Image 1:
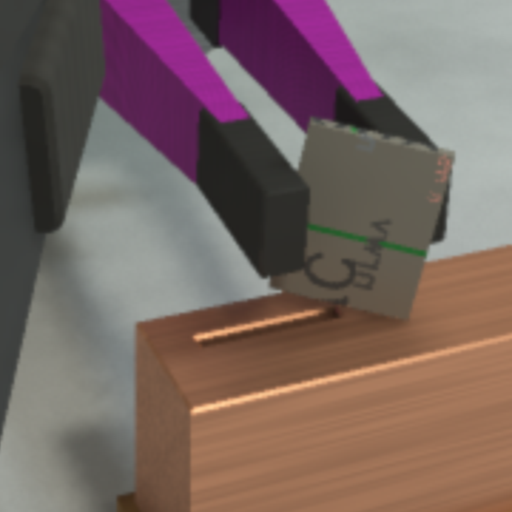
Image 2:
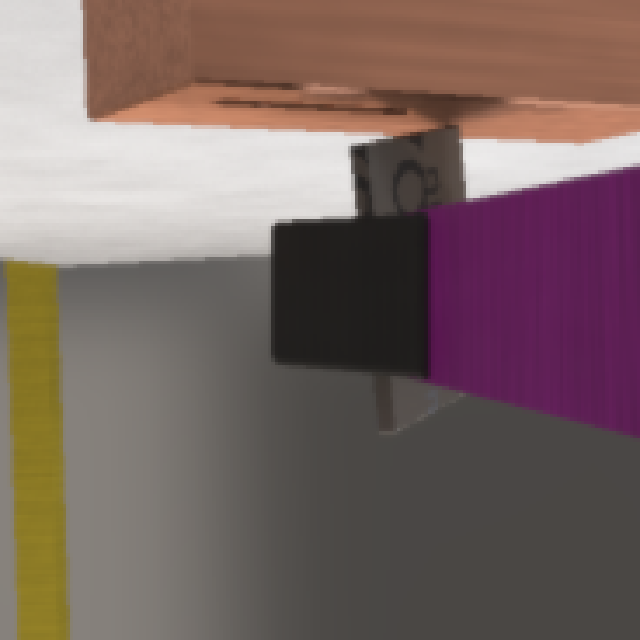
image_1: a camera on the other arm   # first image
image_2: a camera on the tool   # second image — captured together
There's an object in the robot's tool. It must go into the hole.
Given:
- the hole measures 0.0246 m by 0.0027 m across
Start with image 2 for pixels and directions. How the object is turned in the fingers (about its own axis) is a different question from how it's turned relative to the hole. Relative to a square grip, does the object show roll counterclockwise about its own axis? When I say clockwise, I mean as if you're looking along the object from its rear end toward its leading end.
No
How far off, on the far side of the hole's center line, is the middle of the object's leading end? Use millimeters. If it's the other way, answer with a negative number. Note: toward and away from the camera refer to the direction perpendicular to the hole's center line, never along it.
7.0
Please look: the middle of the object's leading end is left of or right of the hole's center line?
Right
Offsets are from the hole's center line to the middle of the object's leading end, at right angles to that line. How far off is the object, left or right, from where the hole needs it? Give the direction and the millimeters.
9.6 mm right
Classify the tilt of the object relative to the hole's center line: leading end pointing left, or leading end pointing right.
Left
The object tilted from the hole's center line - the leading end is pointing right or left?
Left
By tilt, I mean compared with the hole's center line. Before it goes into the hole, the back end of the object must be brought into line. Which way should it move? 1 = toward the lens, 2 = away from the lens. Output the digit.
1
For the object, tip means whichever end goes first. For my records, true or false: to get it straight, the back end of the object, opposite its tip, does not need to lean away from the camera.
True
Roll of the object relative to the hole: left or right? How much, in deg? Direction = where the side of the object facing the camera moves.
Right, 28.8 degrees
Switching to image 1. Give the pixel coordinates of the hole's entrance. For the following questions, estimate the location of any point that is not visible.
(270, 326)
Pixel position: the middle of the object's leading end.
(338, 301)
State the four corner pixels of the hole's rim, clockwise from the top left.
(197, 337), (335, 307), (341, 315), (202, 345)
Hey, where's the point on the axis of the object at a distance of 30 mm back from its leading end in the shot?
(380, 147)
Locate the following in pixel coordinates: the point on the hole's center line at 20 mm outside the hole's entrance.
(273, 218)
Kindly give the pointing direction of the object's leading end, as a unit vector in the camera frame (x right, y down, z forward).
[-0.23, 0.91, 0.35]
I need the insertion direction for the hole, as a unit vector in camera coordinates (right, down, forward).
[-0.05, 0.95, 0.32]
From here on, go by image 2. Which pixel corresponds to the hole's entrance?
(320, 107)
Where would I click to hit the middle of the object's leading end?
(407, 134)
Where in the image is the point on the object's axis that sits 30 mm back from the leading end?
(432, 390)
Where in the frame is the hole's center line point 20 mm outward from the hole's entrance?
(327, 289)
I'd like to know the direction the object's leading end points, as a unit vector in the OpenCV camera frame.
[-0.10, -0.98, -0.15]
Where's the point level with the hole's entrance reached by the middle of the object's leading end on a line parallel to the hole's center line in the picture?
(406, 113)
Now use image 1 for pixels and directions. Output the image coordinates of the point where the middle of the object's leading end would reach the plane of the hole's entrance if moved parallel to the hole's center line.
(337, 314)
